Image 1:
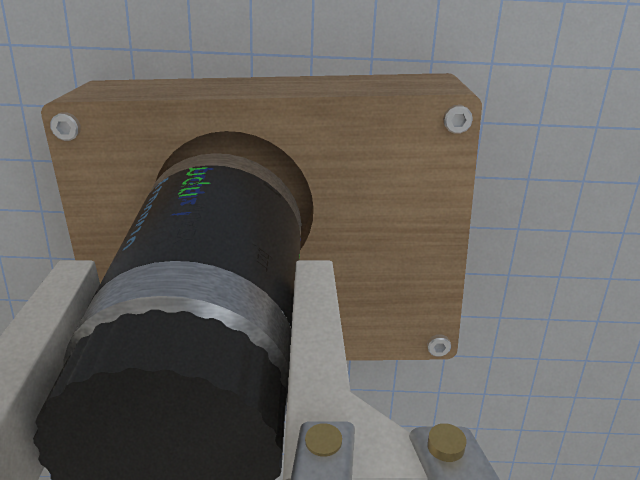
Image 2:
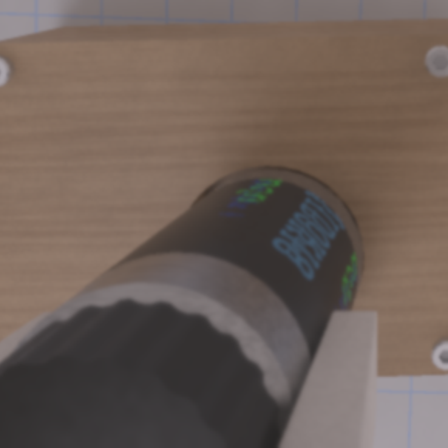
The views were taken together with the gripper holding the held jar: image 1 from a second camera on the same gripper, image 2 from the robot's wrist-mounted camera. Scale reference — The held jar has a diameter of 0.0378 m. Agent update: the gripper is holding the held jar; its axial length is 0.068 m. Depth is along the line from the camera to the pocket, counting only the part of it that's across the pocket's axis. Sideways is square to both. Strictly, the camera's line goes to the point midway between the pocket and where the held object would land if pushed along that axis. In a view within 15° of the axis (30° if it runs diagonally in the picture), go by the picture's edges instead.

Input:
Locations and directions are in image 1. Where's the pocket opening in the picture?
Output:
(233, 209)
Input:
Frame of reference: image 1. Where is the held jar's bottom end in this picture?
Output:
(224, 221)
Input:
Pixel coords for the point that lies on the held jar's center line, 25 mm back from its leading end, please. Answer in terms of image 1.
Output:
(208, 281)
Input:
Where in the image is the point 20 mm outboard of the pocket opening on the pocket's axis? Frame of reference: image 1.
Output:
(220, 245)
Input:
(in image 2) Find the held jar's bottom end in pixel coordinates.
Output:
(273, 259)
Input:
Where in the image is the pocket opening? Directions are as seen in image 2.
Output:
(270, 257)
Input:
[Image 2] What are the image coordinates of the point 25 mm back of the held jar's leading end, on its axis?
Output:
(229, 319)
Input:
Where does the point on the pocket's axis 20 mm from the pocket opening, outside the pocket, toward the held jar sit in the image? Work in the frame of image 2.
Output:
(238, 313)
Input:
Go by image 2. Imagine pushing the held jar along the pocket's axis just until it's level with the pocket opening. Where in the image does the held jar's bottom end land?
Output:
(277, 250)
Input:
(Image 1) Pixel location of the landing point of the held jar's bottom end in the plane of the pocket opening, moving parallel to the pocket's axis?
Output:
(227, 215)
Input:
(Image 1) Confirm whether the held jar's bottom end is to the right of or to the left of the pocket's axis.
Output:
Left
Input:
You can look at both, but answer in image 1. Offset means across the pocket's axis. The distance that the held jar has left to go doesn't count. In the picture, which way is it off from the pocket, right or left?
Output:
left
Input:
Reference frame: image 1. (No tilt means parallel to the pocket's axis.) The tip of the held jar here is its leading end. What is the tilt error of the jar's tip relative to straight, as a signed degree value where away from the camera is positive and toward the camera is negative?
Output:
-5°
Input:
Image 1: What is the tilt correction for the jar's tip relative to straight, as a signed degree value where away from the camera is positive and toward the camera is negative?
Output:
+5°
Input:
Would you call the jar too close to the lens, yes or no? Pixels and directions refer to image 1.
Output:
No
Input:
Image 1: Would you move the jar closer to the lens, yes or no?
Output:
Yes
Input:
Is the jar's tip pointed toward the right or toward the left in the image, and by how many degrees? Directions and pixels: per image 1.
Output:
Toward the left, 3°
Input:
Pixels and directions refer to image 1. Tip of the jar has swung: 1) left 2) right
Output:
1
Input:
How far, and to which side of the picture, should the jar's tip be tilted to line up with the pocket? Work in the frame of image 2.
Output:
4° to the left
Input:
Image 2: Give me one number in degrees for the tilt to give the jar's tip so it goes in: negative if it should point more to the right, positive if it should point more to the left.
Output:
+4°
